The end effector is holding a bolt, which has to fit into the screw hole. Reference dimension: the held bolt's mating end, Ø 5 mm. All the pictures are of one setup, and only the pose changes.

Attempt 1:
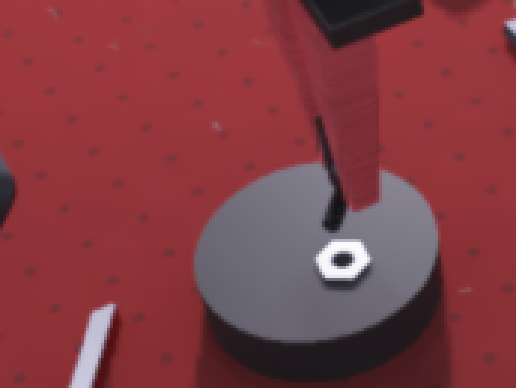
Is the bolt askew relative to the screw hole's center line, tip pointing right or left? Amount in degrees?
Left, 18 degrees
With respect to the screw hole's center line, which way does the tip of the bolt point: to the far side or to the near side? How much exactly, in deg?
Far side, 9 degrees
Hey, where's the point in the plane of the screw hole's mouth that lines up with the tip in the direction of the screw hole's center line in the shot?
(337, 258)

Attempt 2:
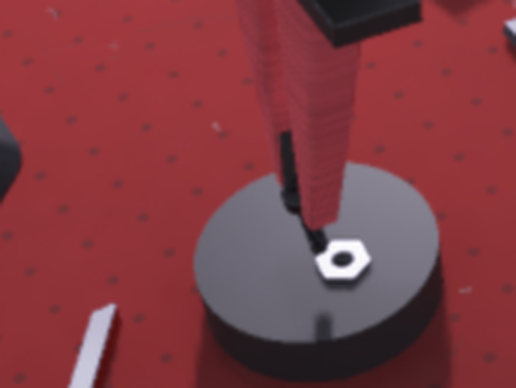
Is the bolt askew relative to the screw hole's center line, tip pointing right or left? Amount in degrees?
Right, 6 degrees
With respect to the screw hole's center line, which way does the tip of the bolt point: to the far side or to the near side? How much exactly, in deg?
Far side, 2 degrees
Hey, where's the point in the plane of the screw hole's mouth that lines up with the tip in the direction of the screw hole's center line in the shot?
(324, 266)

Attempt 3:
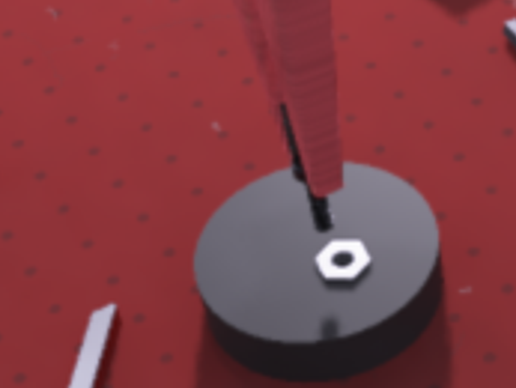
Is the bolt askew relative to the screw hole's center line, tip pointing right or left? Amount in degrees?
Right, 1 degree
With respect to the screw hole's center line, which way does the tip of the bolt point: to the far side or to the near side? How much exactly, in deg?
Near side, 4 degrees
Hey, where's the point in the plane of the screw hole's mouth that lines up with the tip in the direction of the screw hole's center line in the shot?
(329, 253)

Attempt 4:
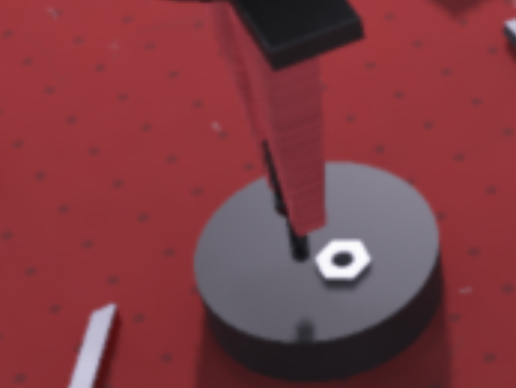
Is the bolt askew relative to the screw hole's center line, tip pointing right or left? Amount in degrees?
Left, 2 degrees
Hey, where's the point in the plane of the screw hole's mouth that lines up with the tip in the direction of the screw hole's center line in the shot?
(304, 273)

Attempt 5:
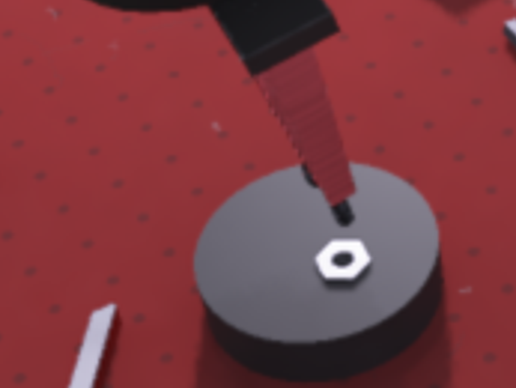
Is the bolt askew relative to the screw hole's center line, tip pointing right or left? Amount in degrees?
Right, 10 degrees
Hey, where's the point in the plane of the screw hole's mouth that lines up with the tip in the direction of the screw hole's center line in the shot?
(352, 254)

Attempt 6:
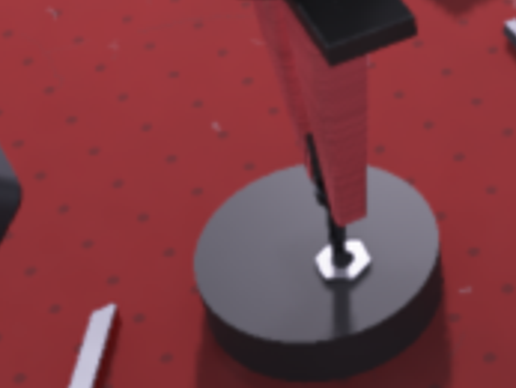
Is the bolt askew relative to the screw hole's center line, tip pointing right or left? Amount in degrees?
Left, 4 degrees
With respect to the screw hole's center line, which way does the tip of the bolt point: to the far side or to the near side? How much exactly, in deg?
Near side, 1 degree
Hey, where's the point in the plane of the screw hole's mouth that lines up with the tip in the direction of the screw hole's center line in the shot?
(338, 249)

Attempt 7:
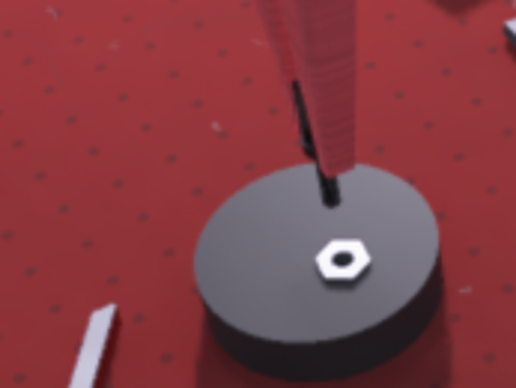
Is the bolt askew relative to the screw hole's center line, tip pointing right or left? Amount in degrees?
0 degrees
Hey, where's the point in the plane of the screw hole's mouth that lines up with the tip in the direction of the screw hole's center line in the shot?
(342, 258)

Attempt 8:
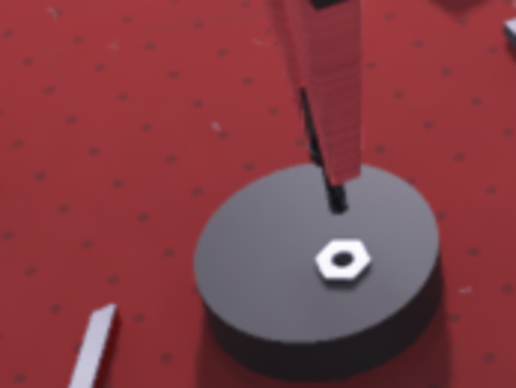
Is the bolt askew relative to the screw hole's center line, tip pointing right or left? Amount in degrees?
0 degrees
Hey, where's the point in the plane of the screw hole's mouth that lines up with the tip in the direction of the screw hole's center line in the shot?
(347, 256)
